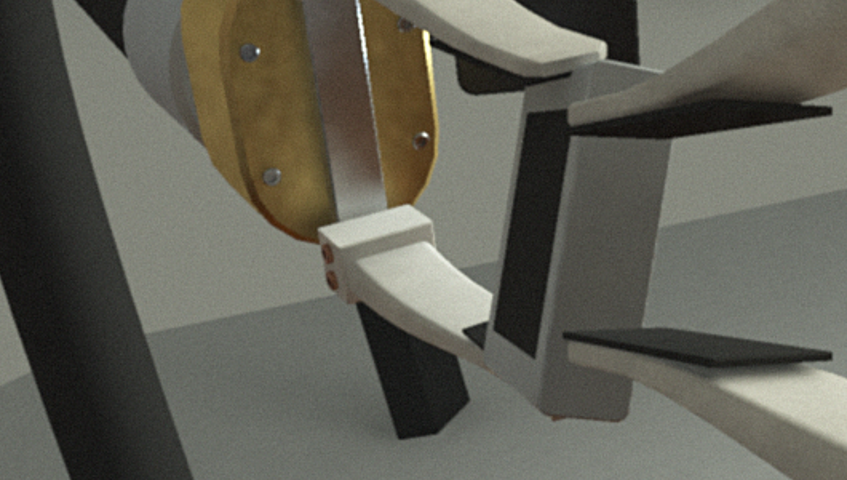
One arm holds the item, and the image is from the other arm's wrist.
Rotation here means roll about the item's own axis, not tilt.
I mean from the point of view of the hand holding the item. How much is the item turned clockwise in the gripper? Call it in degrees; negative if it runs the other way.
-18.9
